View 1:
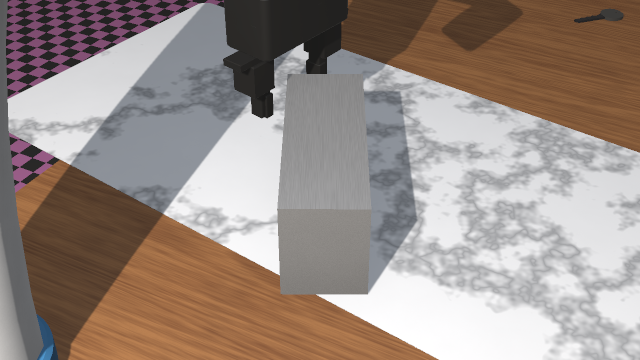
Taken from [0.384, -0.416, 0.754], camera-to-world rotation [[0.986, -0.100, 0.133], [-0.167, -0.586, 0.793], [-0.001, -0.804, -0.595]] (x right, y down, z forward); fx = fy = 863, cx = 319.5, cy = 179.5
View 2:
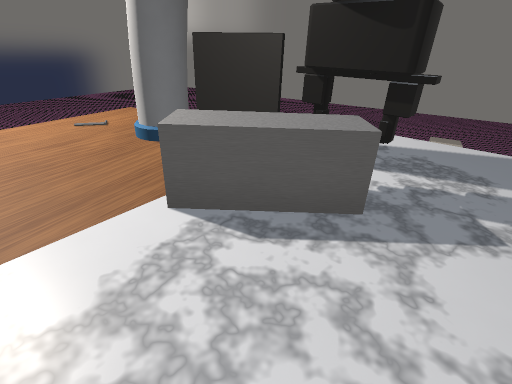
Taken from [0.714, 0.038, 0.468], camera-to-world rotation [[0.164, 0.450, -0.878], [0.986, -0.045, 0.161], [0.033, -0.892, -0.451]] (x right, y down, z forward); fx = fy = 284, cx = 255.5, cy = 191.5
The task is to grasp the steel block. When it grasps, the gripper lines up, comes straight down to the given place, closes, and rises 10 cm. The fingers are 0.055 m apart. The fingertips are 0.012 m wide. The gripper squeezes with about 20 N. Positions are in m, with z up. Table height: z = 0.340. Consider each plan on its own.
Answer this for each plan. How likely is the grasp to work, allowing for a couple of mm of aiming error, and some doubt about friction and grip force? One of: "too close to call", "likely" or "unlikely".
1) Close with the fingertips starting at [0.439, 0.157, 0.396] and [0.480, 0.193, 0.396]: unlikely
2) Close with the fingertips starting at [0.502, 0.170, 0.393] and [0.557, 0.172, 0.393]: unlikely
